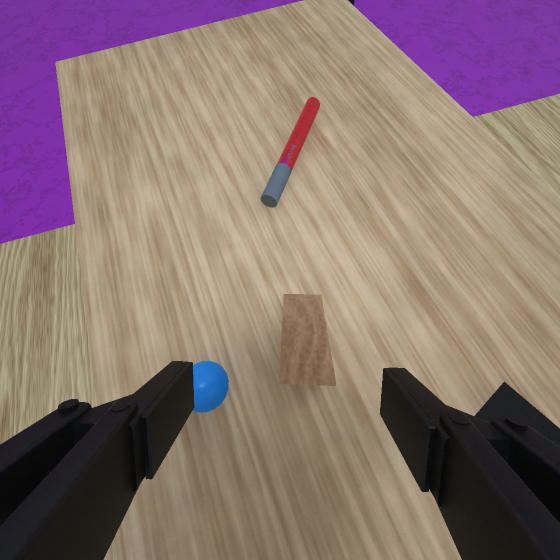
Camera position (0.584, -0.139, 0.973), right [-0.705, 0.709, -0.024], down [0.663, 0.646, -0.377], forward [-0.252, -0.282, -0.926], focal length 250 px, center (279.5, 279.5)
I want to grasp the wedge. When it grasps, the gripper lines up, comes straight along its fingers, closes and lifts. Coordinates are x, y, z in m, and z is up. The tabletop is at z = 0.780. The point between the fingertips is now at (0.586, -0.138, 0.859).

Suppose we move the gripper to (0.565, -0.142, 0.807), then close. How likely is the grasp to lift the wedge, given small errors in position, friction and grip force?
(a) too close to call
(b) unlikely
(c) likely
c

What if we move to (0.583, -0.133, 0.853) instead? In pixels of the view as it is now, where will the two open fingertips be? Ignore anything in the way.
(209, 388) and (389, 394)

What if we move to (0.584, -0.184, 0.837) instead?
(158, 318) and (298, 321)
